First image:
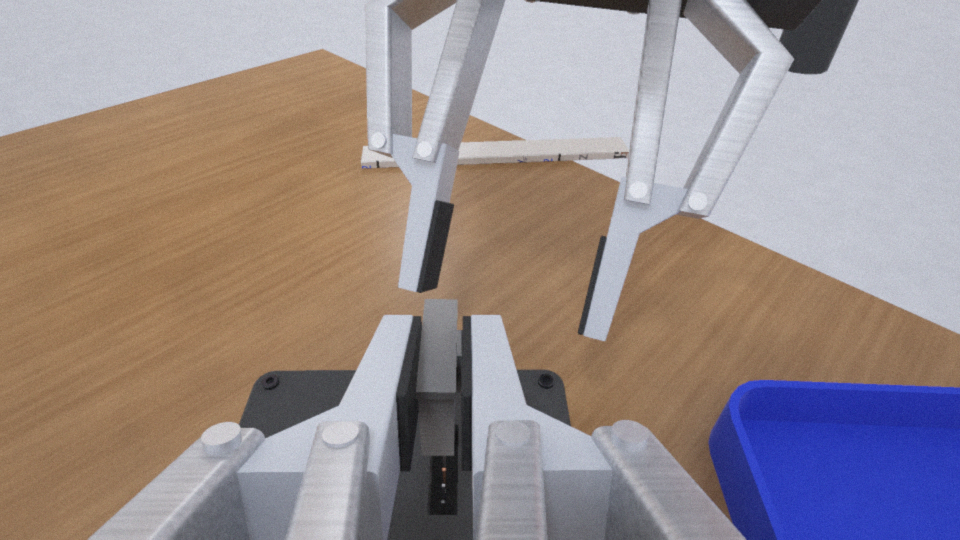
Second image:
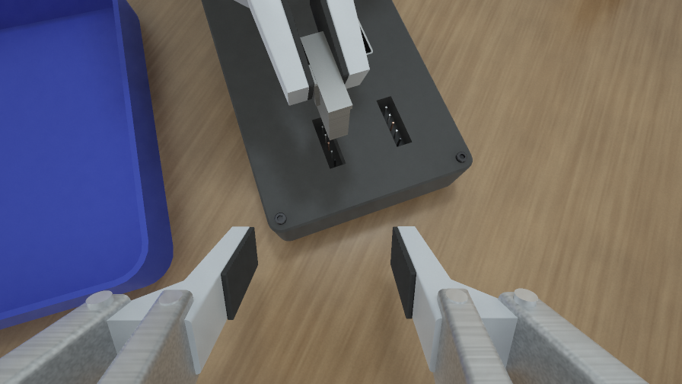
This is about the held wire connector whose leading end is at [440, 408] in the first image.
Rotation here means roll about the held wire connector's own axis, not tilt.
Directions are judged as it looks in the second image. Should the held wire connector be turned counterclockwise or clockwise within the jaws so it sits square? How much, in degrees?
0°
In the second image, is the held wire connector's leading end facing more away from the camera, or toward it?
away
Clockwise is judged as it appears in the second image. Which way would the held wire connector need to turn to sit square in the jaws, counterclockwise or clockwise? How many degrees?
0°
